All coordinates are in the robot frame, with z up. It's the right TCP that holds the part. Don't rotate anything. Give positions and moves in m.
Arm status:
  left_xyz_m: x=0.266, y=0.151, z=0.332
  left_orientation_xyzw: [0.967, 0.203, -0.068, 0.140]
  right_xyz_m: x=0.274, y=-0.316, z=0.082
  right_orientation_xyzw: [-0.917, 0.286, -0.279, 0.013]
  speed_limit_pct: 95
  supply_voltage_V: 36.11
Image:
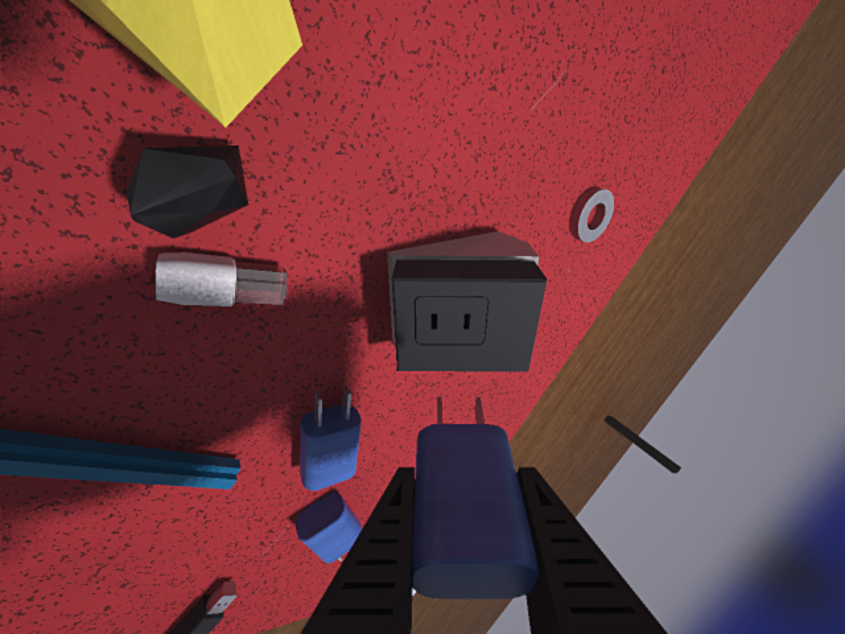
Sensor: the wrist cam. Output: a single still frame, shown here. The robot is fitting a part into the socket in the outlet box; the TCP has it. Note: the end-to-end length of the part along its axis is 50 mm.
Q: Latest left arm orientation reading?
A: [0.967, 0.203, -0.068, 0.140]
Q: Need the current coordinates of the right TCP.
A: x=0.274, y=-0.316, z=0.082
